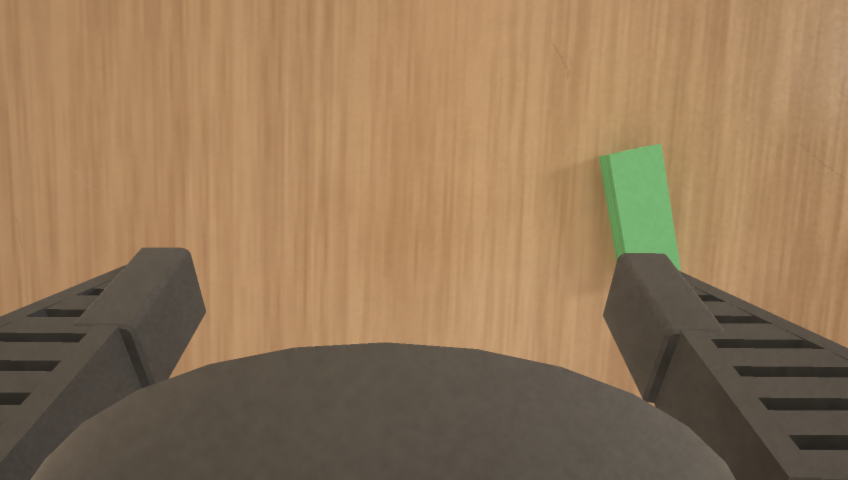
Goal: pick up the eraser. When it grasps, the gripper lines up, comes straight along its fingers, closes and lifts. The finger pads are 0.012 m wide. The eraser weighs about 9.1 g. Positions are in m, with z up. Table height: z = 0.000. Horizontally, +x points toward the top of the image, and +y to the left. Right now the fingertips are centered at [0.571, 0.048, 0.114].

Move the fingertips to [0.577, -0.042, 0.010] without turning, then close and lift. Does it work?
Yes.
